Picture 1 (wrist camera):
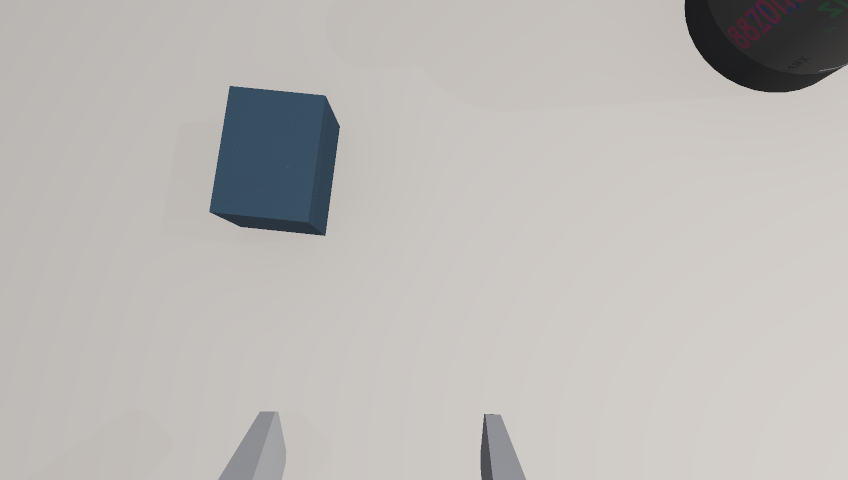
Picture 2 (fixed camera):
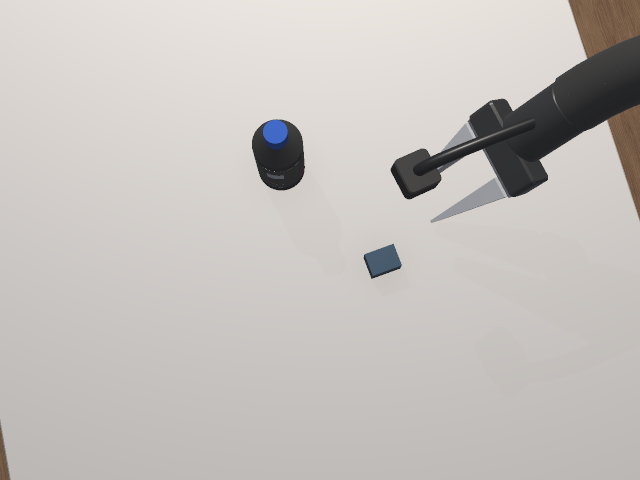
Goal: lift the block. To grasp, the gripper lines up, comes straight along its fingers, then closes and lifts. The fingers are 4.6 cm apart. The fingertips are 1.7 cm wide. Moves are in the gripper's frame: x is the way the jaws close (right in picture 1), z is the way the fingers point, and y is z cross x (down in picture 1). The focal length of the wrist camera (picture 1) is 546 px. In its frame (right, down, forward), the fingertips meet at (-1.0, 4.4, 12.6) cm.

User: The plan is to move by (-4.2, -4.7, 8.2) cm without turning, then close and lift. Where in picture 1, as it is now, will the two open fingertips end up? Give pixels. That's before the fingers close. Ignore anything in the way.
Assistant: (187, 112) and (335, 113)

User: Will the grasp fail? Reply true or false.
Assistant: false
